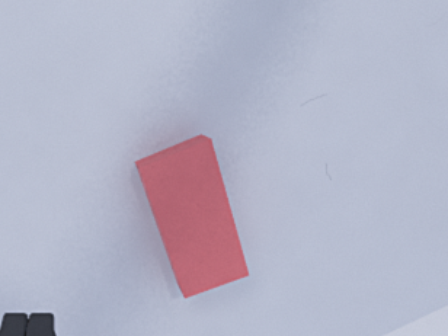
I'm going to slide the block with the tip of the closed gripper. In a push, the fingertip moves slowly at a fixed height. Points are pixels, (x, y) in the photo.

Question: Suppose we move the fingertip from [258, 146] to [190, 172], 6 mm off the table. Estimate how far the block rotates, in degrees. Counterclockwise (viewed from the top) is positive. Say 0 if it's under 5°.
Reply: 22
